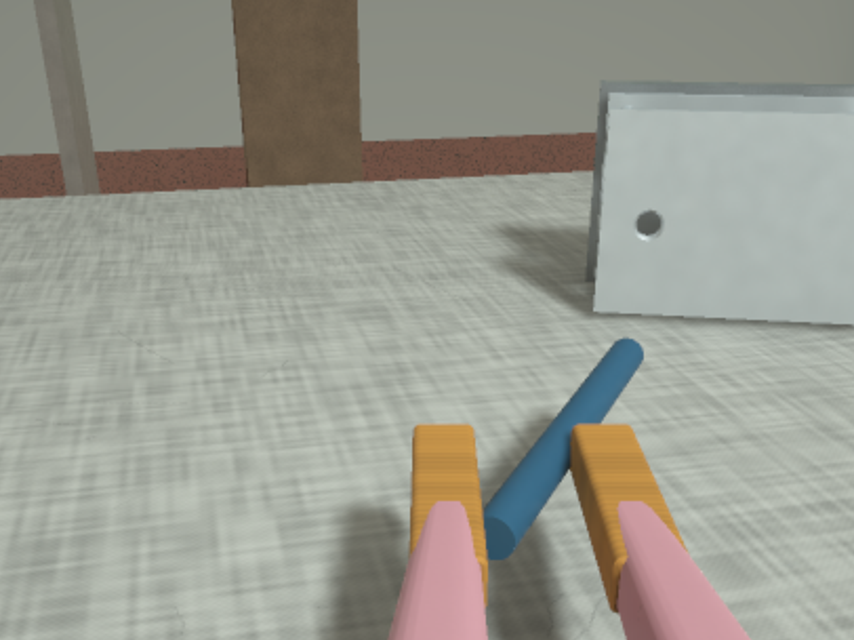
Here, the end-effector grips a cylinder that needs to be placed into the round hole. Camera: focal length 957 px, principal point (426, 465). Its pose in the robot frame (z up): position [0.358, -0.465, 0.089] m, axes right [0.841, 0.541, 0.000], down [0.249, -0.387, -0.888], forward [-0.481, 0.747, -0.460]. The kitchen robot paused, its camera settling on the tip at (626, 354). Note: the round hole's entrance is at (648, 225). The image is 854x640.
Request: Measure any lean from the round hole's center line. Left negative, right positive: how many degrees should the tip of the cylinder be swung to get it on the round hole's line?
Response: -15°
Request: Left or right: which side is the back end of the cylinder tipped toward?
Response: Left
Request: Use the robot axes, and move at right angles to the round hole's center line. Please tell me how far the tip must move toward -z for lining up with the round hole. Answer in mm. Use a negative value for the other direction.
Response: -4.2
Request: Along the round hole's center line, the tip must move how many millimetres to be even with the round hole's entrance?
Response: Hard to tell when looking along the axis: probably 74 to 103 mm. A look from the side would settle it.
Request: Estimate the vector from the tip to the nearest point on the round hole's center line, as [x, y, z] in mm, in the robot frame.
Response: [7.0, 3.1, 4.2]
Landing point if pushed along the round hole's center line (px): (618, 239)
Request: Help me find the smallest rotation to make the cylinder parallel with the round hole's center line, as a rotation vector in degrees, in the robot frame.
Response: [0, 0, 15]
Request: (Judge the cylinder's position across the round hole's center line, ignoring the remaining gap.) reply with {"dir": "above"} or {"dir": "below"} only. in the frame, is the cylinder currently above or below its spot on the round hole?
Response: {"dir": "below"}
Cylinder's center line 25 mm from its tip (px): (591, 402)
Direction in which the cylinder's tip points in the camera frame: [0.41, -0.42, 0.81]
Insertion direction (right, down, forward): [0.16, -0.45, 0.88]
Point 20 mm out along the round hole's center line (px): (652, 243)
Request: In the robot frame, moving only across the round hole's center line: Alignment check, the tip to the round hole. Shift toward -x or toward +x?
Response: +x
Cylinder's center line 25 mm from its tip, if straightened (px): (630, 406)
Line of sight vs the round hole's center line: 14°
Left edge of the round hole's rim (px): (636, 224)
